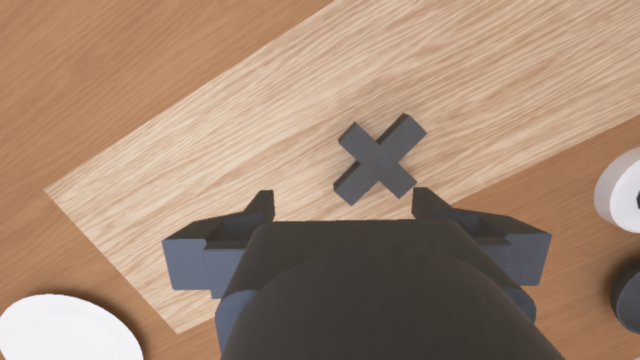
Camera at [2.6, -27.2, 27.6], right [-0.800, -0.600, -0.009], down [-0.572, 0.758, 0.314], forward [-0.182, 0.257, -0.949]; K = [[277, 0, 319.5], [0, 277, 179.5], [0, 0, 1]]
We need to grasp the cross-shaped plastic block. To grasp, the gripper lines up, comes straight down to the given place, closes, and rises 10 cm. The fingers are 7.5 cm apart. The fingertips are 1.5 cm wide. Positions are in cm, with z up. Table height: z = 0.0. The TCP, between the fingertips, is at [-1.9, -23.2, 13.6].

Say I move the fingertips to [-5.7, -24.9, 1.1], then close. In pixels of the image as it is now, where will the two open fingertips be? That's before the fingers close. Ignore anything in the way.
[337, 161] and [414, 159]

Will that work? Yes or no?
Yes
